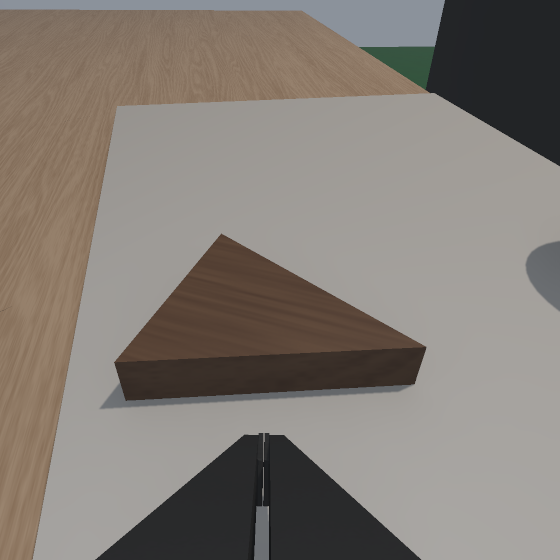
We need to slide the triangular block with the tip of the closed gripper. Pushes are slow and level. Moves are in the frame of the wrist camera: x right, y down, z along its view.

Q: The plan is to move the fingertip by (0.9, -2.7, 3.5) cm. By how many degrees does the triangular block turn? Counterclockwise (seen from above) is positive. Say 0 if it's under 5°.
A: 17

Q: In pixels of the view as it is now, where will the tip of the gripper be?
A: (295, 330)

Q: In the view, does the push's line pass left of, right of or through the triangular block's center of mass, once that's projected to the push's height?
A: Right of it

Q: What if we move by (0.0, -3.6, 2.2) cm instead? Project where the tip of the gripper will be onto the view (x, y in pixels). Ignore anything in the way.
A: (266, 307)

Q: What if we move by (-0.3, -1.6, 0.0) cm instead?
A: (250, 390)

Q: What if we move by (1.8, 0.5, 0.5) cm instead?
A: (333, 463)

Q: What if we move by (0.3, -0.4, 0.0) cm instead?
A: (276, 435)
